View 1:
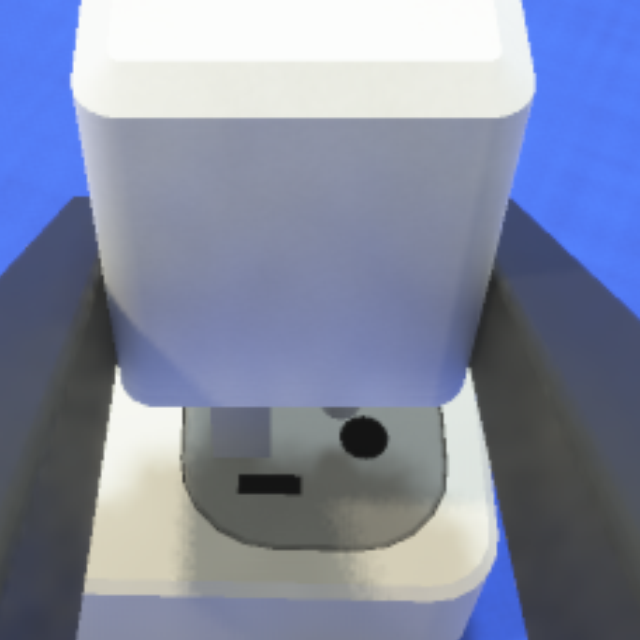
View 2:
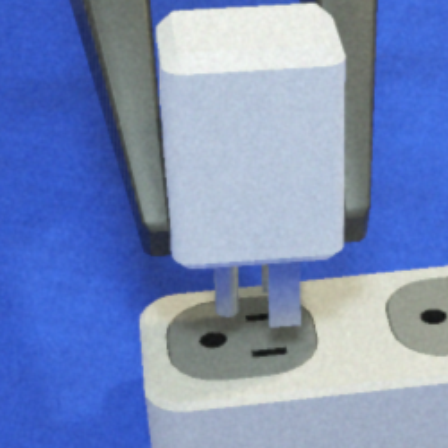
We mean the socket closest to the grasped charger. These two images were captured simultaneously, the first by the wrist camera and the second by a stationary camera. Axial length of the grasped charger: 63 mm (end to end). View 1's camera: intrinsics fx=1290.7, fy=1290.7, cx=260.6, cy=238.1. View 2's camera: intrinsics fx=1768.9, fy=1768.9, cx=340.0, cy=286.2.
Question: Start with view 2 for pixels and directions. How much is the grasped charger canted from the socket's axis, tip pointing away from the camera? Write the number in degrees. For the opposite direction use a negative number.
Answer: -0.7
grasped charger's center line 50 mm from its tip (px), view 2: (250, 90)
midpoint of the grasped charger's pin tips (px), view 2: (256, 310)
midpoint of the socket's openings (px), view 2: (241, 337)

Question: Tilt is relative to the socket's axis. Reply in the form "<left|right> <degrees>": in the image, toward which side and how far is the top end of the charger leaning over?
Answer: right 2.2

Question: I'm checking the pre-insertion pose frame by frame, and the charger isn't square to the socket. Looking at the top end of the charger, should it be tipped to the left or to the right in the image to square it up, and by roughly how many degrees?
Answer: To the left, about 2.2°
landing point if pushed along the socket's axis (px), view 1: (284, 432)
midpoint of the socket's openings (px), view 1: (313, 436)
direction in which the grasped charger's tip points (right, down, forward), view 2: [0.00, 0.84, 0.55]
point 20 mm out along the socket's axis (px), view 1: (327, 341)
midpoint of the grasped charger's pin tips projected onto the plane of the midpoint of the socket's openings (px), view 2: (258, 336)
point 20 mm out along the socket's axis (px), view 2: (235, 256)
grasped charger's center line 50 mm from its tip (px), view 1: (298, 95)
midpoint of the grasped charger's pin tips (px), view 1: (288, 403)
